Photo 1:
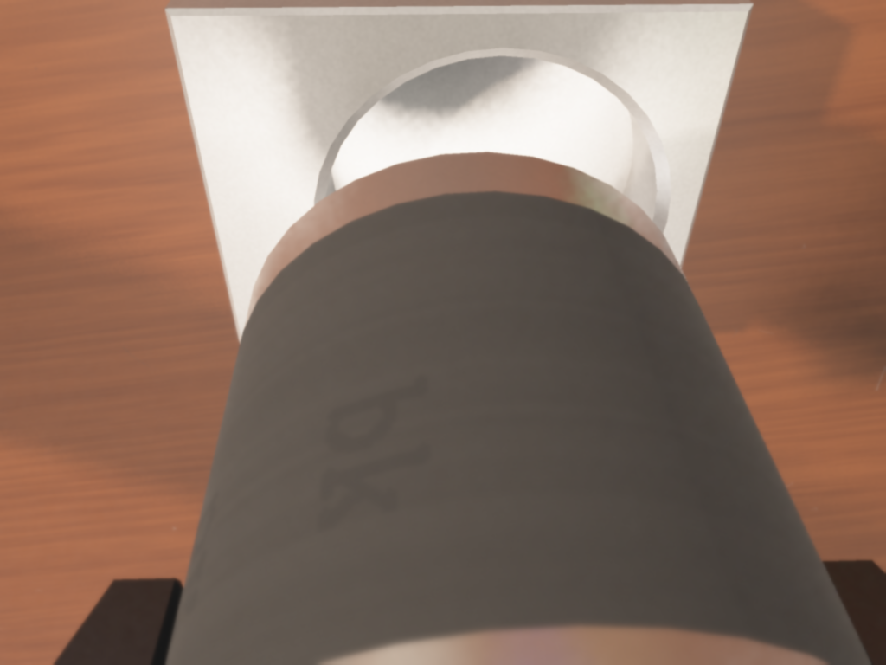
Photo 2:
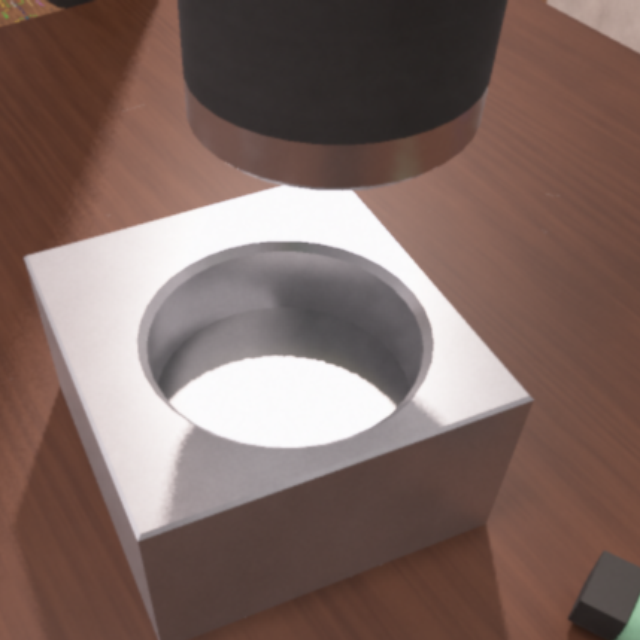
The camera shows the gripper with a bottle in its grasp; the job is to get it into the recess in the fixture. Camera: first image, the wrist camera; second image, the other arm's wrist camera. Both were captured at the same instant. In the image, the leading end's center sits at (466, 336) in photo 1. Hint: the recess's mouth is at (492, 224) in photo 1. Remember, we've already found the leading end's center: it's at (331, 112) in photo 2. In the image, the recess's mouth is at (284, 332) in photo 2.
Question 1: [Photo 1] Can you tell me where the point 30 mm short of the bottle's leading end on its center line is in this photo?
(488, 540)
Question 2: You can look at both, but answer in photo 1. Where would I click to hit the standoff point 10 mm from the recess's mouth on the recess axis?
(497, 256)
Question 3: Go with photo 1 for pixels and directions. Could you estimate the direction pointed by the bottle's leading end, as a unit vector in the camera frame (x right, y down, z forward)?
[-0.04, -0.66, 0.75]
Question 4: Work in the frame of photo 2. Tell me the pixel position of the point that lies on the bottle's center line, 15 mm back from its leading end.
(336, 31)
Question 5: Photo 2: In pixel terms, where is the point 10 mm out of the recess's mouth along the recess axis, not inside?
(285, 298)
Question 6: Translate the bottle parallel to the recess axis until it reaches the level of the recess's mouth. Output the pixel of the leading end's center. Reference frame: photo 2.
(318, 293)
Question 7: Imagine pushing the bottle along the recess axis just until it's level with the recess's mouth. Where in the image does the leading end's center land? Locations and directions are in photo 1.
(447, 164)
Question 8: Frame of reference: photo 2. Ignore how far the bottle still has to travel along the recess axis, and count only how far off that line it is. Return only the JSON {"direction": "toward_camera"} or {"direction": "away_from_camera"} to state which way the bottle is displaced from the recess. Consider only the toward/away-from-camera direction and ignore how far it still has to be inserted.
{"direction": "away_from_camera"}
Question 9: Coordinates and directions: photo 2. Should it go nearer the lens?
Yes
